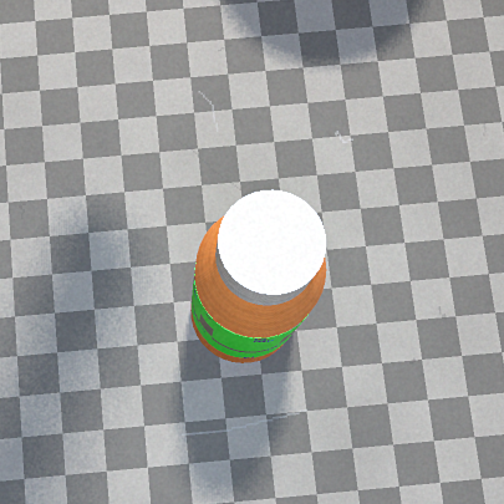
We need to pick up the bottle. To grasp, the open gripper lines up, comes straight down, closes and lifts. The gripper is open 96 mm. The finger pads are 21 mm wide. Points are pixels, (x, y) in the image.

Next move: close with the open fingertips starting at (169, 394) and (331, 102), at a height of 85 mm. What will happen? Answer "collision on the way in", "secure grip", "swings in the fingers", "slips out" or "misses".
secure grip
